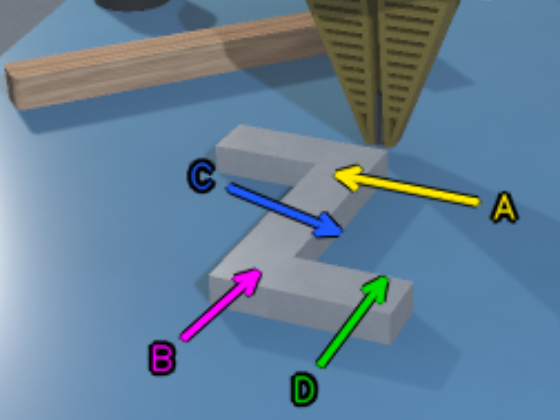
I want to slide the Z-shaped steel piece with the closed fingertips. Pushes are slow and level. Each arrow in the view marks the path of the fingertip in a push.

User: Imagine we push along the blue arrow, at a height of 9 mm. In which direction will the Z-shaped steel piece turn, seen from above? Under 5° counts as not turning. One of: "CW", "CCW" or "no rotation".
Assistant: no rotation
